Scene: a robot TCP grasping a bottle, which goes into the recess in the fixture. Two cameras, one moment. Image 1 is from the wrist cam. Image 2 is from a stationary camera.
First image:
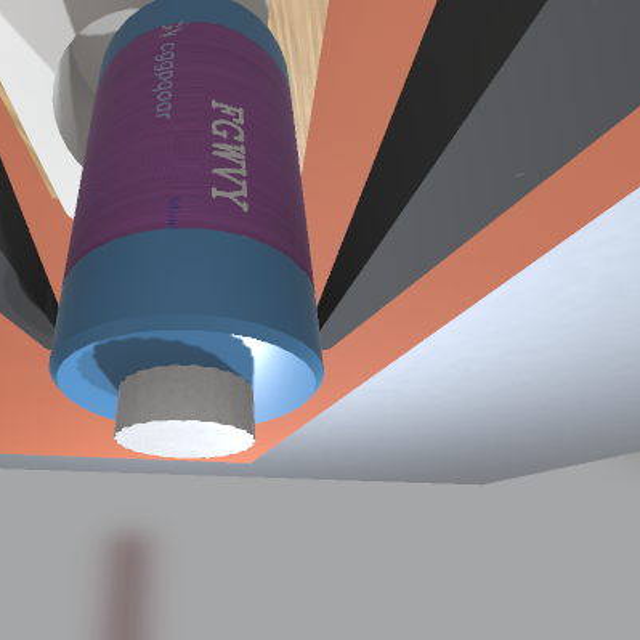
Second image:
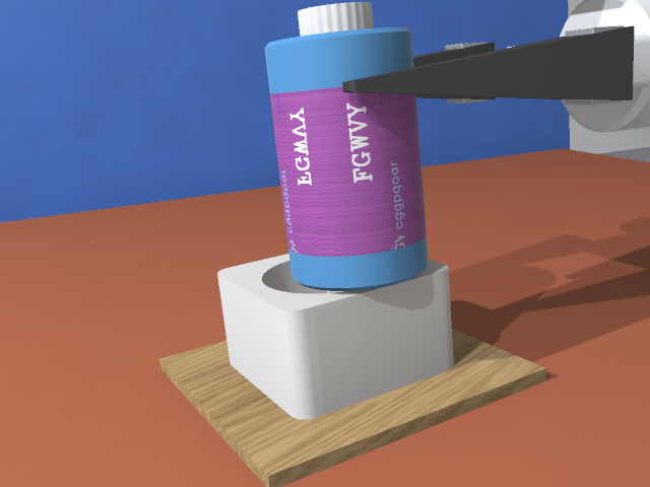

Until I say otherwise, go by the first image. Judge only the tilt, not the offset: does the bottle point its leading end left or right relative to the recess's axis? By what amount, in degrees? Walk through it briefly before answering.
Leading end at (193, 104)
50 mm back along its center line: (190, 214)
If it were straight, that would be at (194, 214)
The difference has a component of 3.7 px left
At about 3.35 px/mm, that's 3.7 / 3.35 = 1.1 mm
Its back end leans asin(1.1 / 50) = 1° that way, so its leading end points right
So: 1° right
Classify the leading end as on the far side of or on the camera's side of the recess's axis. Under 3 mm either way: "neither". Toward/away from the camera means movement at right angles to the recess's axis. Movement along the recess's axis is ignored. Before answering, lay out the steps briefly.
The first image: leading end at (193, 104), recess at (151, 123)
The second image: leading end at (359, 271), recess at (332, 270)
Let g be the gap along the axis, d the offset away from the first image's camera, and s the offset to the right in the first image
s ≈ 14.6 mm
In the first image it looks -7.1 mm out along the axis: 0.58 g + 0.82 d - 0.06 s = -7.1
In the second image it looks -1.8 mm out along the axis: 0.96 g - 0.09 d - 0.27 s = -1.8
Solving: g = 1.4 mm, d = -8.6 mm
So: Camera's side
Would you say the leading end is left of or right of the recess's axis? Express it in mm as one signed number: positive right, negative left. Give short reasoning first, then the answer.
Leading end at (193, 104), recess at (151, 123)
Gap along the axis ≈ 1.4 mm
Pushed straight in, it lands at (193, 102)
Its miss has a component of 41.1 px right
Scale that way ≈ 2.81 px/mm
Offset = 41.1 / 2.81 = 14.6 mm
So: 14.6
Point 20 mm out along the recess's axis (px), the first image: (149, 162)
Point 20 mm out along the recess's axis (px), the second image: (328, 230)
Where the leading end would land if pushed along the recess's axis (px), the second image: (360, 274)
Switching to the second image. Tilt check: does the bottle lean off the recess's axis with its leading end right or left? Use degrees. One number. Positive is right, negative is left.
0
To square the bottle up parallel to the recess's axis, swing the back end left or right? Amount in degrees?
0°
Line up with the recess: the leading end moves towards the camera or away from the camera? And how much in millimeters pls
10.9 mm away
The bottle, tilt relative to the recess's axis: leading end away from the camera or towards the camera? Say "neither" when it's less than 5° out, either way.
neither
